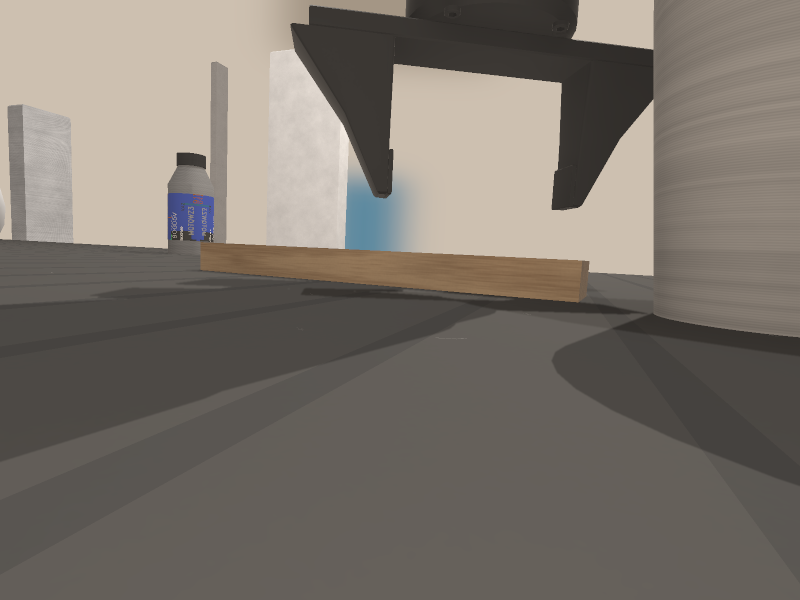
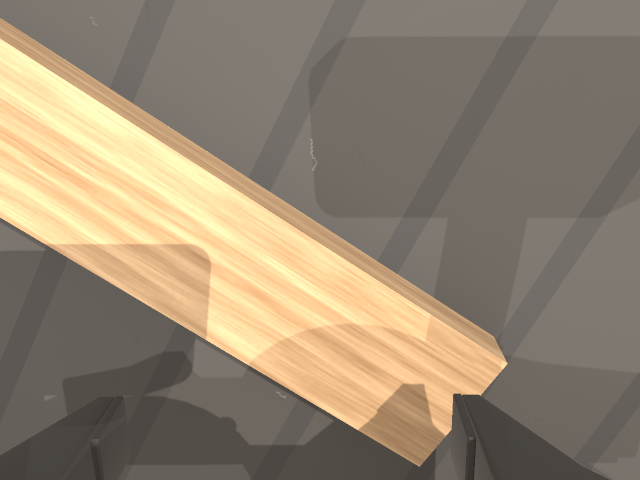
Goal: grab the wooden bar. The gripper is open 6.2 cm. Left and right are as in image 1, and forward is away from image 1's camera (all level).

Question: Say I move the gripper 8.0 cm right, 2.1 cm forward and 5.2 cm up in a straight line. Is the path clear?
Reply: Yes.
